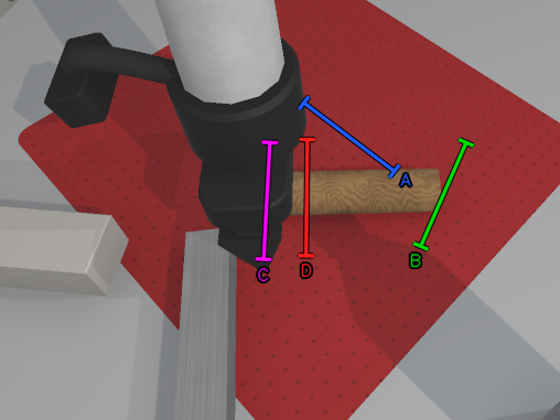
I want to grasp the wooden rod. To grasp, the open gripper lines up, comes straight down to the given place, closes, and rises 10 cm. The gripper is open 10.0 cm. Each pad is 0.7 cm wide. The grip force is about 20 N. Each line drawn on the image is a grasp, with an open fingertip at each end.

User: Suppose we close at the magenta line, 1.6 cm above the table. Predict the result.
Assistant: It's held firmly, and lifts cleanly.
